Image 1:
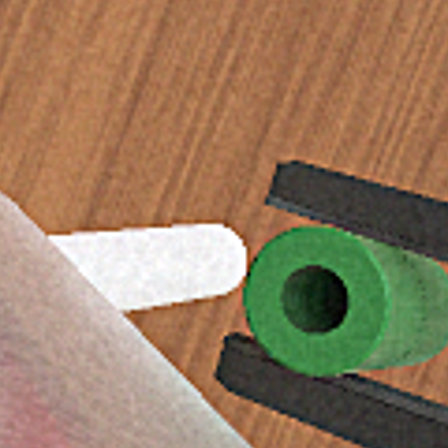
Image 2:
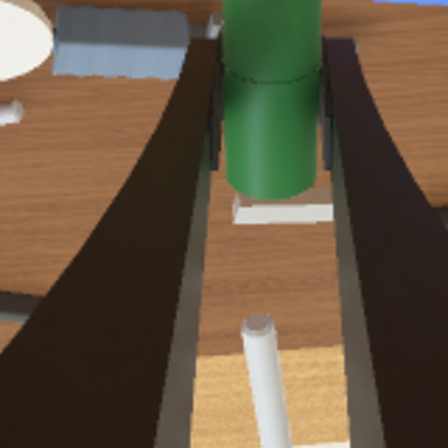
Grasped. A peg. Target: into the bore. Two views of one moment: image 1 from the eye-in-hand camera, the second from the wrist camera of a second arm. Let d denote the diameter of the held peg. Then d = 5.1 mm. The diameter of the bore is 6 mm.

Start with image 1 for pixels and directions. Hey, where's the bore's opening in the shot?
[314, 299]

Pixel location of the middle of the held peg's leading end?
[216, 258]

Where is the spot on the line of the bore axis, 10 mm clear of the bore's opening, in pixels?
[287, 297]

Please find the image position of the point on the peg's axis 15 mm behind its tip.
[131, 269]

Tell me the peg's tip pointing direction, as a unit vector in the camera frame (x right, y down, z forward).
[0.52, 0.12, 0.84]

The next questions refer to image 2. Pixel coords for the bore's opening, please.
[271, 174]

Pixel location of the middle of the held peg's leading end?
[257, 321]

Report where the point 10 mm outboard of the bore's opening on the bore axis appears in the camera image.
[271, 230]

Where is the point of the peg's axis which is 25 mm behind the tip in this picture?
[274, 429]

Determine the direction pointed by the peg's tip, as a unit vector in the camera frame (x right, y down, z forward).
[-0.09, -0.84, -0.54]

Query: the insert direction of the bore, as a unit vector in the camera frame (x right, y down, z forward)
[0.02, -0.88, -0.48]

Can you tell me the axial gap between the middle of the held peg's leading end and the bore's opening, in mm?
28.7 mm

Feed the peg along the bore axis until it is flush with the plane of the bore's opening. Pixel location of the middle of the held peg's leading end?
[256, 168]

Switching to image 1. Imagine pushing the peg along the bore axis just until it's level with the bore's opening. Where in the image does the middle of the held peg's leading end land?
[305, 271]

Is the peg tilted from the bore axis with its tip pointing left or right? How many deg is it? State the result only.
Right, 6°

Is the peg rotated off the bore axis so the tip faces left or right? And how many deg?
Right, 6°

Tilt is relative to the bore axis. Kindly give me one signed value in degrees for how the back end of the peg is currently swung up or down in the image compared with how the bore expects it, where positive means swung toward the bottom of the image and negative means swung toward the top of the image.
+5°

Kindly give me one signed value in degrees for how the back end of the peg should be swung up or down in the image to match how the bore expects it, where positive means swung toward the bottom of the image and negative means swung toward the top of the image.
-5°

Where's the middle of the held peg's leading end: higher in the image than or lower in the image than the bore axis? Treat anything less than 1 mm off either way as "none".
Higher

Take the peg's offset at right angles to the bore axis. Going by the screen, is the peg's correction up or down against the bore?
The correction is down on the screen.

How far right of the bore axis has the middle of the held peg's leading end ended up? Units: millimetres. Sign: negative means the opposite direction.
-0.7

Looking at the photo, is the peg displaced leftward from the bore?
Yes
